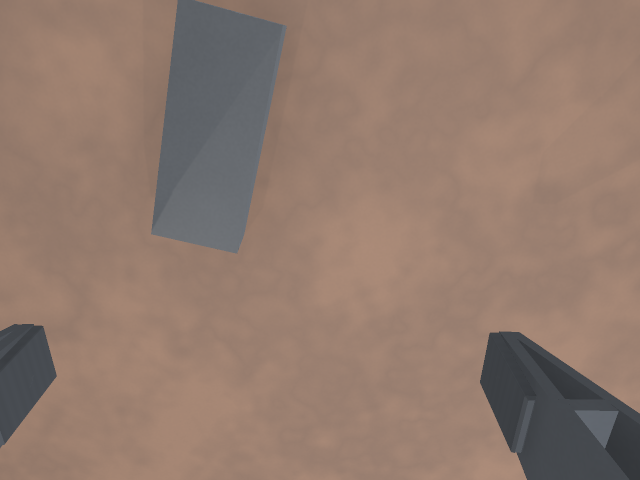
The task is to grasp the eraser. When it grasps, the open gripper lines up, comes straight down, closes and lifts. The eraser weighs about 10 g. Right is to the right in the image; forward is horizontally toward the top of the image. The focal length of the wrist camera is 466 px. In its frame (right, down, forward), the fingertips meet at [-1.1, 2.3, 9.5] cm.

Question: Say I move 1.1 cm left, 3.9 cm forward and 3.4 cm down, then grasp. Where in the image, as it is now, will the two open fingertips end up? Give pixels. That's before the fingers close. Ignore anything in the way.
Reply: [42, 127] and [415, 133]

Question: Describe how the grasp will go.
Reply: It's held firmly, and lifts cleanly.

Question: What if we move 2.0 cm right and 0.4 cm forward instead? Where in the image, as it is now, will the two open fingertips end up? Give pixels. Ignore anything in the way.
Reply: [144, 334] and [584, 341]

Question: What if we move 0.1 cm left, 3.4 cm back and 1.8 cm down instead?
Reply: [112, 412] and [441, 417]

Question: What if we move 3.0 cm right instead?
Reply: [197, 350] and [629, 357]
